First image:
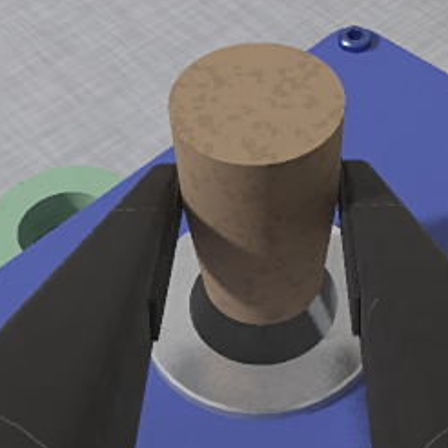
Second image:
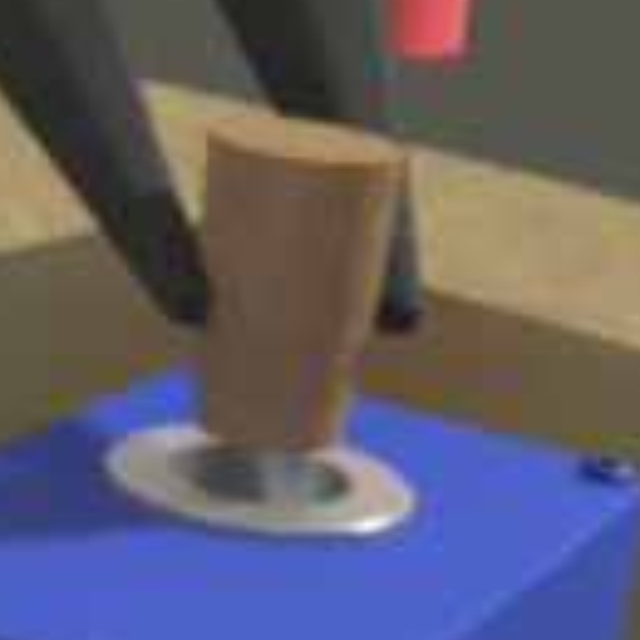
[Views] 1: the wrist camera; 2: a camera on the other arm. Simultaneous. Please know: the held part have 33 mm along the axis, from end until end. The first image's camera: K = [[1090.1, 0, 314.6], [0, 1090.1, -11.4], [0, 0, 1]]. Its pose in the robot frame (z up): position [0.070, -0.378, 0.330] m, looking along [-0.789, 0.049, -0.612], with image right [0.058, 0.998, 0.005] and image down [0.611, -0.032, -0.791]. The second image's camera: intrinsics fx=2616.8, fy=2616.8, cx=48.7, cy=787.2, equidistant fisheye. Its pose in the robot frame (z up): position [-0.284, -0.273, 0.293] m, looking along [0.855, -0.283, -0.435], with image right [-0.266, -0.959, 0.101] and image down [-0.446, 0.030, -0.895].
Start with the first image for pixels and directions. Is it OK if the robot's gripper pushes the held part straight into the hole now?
Yes. It's lined up and straight, so guide it straight in.
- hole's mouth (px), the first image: (263, 299)
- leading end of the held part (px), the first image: (263, 274)
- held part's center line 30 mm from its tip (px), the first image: (257, 119)
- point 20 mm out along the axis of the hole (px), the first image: (259, 205)
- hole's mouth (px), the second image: (260, 473)
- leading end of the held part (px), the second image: (267, 429)
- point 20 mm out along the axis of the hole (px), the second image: (284, 302)
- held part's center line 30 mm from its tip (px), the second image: (302, 168)
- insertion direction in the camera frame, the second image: [-0.10, 0.89, 0.43]
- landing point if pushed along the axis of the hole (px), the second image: (261, 474)
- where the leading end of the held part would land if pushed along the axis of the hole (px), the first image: (264, 297)
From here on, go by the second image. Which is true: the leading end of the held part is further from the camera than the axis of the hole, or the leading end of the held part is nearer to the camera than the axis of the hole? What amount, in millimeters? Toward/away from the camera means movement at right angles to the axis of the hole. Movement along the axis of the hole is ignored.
nearer, 0.3 mm
